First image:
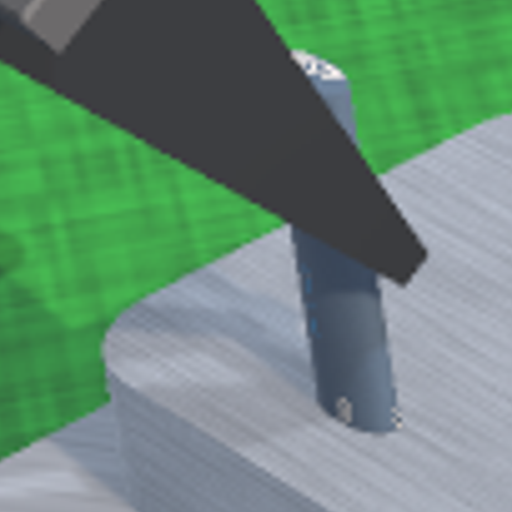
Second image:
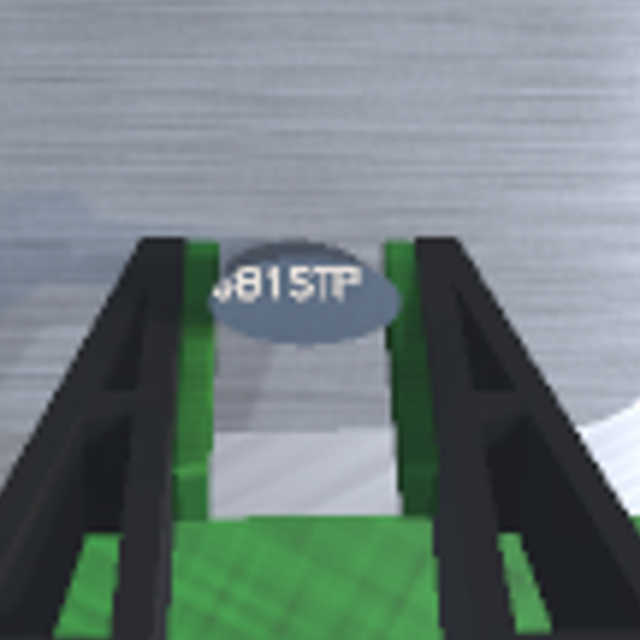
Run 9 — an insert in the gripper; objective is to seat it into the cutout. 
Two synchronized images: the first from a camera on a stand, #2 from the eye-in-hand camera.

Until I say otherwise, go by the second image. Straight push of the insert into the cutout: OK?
Yes. It's lined up and straight, so guide it straight in.

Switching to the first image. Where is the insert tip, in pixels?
(358, 407)

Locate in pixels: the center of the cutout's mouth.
(358, 408)

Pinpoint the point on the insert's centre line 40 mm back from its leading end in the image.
(309, 93)

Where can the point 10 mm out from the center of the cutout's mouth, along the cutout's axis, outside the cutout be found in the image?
(347, 332)

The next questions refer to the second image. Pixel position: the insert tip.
(295, 275)

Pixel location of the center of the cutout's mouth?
(295, 275)

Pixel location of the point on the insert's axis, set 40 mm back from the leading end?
(304, 299)

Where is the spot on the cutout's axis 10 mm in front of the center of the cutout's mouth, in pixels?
(297, 278)

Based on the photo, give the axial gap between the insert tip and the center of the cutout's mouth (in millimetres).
0.2 mm

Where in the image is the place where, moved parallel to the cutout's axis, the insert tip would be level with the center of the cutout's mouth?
(295, 275)

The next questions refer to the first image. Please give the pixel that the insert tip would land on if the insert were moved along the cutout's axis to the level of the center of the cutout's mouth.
(358, 409)

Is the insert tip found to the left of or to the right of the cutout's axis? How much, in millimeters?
0.0 mm

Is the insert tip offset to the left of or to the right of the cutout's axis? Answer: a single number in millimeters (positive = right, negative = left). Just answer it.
0.0
